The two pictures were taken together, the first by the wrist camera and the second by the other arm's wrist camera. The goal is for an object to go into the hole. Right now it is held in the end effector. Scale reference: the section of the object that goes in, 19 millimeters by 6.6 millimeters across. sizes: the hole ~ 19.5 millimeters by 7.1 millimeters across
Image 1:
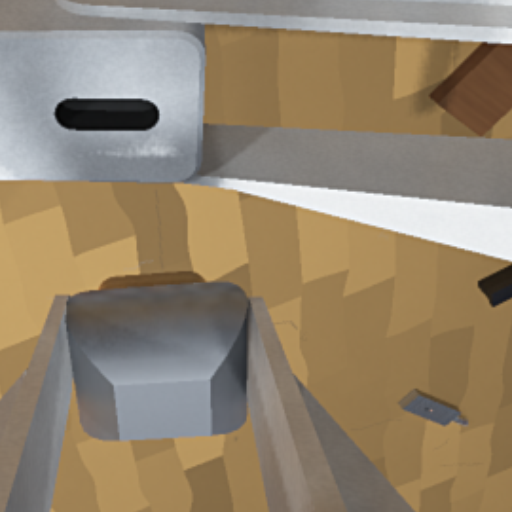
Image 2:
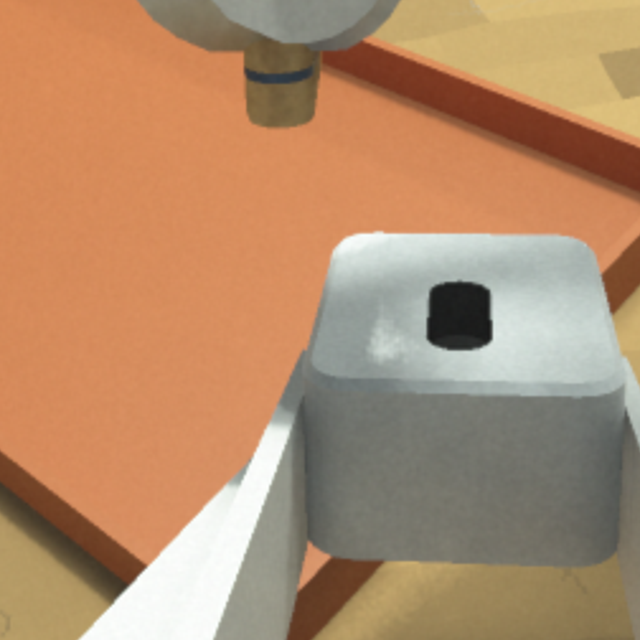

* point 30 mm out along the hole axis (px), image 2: (461, 49)
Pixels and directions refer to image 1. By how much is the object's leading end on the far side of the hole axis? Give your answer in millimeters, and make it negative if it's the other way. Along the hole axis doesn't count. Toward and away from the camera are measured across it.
+17
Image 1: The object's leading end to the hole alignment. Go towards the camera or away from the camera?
towards
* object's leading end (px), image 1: (151, 287)
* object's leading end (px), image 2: (285, 96)
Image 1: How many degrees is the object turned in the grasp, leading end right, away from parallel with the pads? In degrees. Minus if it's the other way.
-4
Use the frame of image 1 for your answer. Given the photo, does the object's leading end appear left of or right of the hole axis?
right
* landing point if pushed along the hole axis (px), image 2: (294, 344)
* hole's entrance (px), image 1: (106, 114)
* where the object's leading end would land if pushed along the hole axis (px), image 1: (155, 190)
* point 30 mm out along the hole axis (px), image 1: (94, 216)
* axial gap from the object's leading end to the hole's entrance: 27 mm
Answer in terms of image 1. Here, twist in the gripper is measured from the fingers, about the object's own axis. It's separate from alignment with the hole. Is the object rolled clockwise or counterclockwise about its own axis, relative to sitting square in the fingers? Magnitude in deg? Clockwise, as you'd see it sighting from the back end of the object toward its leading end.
3° counterclockwise
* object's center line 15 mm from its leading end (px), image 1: (158, 351)
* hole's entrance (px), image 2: (459, 313)
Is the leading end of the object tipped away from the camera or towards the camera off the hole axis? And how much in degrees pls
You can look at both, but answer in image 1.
1° away
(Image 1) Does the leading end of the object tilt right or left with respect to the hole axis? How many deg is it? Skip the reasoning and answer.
5° left
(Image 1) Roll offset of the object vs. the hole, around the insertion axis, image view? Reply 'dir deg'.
ccw 3
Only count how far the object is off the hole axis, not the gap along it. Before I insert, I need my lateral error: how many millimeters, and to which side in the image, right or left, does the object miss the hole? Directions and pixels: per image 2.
18 mm, left
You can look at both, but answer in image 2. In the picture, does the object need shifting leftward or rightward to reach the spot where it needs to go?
It needs shifting rightward.
